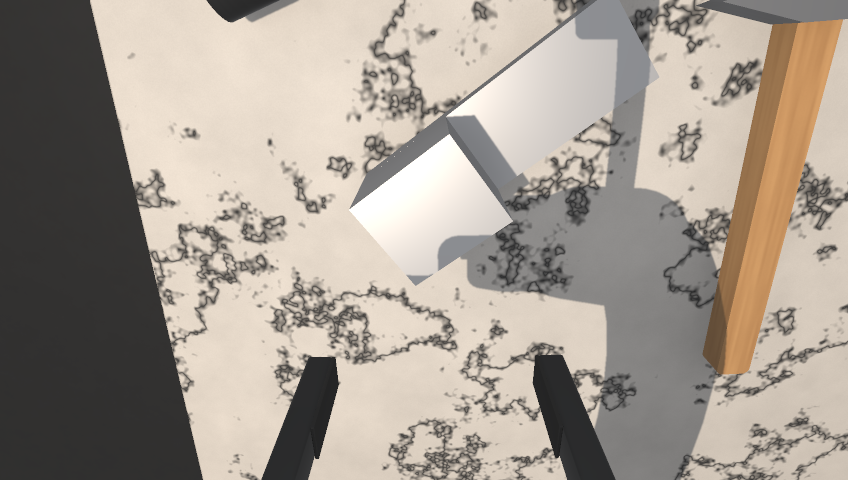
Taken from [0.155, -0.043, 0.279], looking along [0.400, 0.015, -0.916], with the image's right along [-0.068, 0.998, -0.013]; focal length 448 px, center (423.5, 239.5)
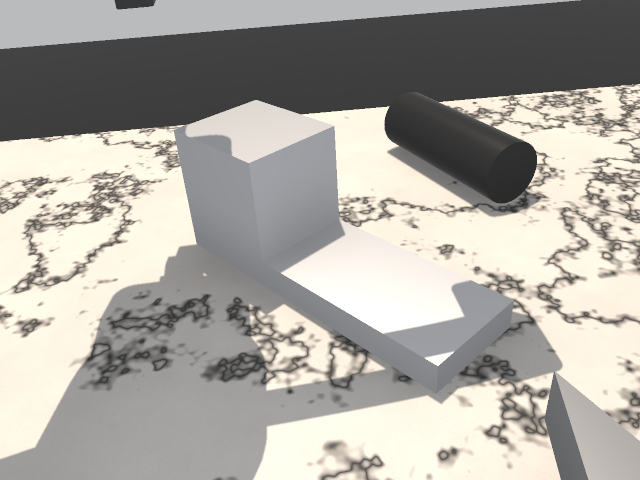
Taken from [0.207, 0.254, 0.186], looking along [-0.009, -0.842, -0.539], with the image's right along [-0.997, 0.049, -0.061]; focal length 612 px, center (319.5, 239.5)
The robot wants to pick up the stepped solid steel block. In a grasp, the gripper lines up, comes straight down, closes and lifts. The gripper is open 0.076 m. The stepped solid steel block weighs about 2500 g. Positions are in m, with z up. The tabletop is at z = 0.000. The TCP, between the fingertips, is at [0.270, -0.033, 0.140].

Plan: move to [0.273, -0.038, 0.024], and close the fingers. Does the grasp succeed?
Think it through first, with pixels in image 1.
Open fingertips: [364, 250] and [485, 248]
Their height above the table: 0.024 m
Way in: clear.
The fingers overlap it by 0.045 m from their tips.
They meet a corner or a slope.
That's too steep for friction to hold.
Answer: No

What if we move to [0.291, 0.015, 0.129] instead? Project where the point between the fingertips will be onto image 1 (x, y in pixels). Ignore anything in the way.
[543, 397]

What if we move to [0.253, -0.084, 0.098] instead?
[326, 271]

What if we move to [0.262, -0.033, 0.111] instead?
[435, 311]

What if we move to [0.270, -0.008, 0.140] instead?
[499, 374]
